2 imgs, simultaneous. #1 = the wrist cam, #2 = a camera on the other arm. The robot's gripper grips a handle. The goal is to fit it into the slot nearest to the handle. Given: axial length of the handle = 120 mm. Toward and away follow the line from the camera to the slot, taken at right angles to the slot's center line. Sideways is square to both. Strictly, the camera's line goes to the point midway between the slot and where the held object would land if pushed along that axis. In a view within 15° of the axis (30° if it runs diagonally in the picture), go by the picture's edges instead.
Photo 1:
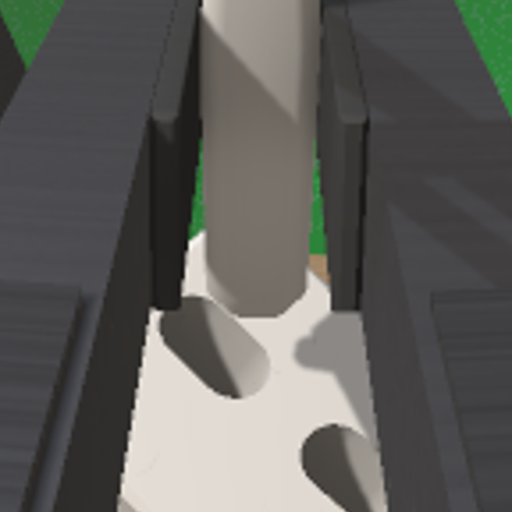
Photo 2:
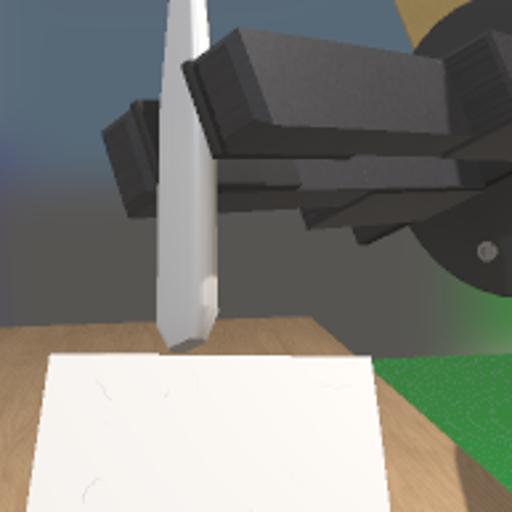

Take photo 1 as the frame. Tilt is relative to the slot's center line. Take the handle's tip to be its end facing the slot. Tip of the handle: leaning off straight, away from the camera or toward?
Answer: Toward
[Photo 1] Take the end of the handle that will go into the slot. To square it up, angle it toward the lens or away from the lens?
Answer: Away from the lens
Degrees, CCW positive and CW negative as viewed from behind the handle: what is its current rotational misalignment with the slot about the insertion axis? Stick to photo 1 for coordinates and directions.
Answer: 40.0°
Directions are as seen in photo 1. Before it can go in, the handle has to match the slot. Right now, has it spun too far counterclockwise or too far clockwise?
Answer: counterclockwise
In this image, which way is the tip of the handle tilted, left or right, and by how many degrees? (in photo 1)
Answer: Right, 19.2 degrees
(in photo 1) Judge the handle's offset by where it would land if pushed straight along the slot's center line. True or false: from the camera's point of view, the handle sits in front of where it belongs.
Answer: False
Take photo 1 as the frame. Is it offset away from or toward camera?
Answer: Away
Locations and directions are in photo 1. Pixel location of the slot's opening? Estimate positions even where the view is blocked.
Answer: [214, 346]
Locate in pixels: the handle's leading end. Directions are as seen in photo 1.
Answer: [255, 307]
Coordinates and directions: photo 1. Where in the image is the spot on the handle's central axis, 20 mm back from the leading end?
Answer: [257, 189]
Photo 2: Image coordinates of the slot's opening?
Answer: [195, 412]
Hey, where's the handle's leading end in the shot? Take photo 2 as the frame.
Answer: [186, 345]
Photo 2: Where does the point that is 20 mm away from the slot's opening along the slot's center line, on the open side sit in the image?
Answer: [197, 301]
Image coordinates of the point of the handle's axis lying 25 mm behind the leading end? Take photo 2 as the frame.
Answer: [186, 188]
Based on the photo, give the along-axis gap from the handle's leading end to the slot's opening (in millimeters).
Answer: 12.4
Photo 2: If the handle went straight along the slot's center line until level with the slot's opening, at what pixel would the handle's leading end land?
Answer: [184, 417]
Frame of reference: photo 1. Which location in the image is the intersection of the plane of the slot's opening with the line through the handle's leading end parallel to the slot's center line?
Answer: [228, 345]
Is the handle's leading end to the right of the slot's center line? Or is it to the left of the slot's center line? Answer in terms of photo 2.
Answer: left
